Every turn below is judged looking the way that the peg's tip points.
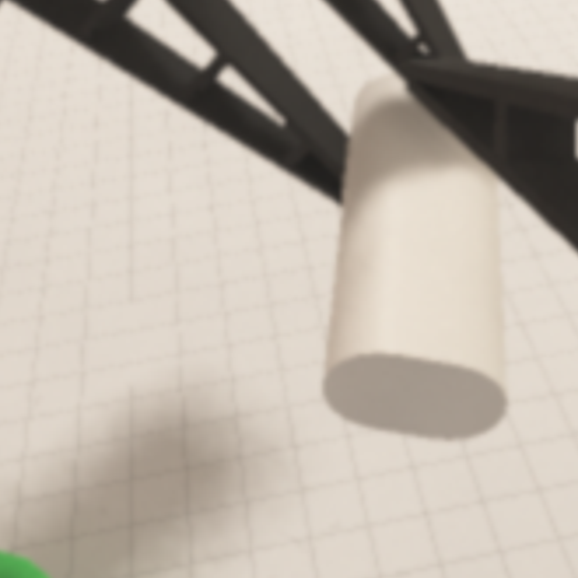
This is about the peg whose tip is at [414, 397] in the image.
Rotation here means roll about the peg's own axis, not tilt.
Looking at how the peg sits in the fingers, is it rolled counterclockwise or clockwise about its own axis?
Clockwise
